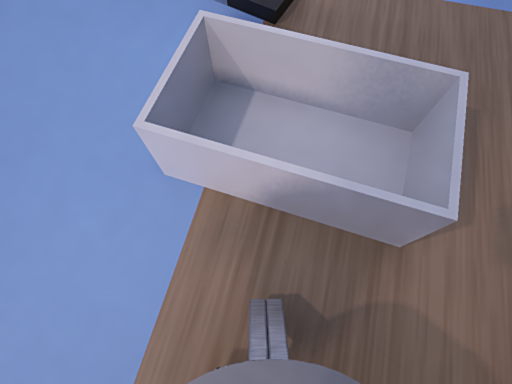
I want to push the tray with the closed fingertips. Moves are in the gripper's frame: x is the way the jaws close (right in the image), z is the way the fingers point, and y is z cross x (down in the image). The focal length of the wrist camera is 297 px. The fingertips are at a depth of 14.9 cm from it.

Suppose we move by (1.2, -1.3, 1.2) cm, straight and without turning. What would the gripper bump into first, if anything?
Nothing
